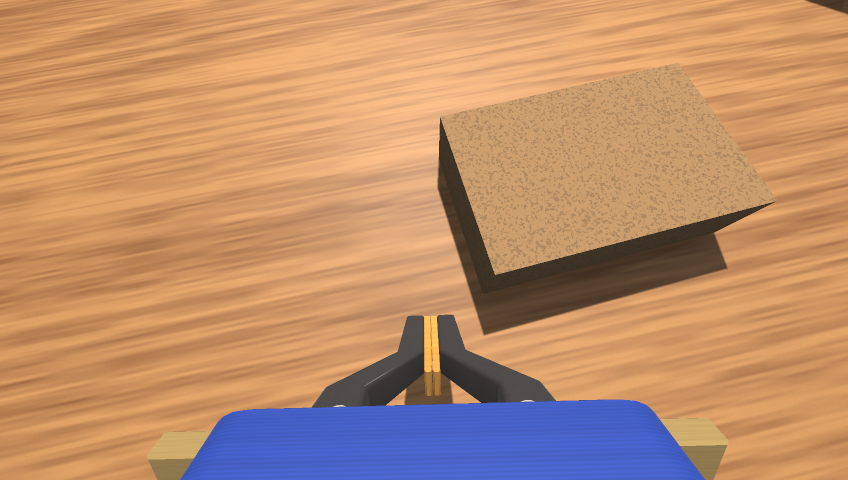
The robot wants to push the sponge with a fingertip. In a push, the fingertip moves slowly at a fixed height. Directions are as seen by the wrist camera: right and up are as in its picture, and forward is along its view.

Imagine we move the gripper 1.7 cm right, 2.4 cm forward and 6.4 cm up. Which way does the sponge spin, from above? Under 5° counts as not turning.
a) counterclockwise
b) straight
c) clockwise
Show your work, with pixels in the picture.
The push goes from (430, 326) to (472, 154).
In the picture, it goes mostly up.
The center of mass is at (582, 176). Projected to the push's height, it's at (593, 162).
The push's line passes left of the center of mass.
Pushing up, left of the center of mass, turns it clockwise.
Answer: c

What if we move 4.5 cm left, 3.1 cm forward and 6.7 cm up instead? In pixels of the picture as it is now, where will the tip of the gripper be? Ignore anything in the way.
(322, 149)
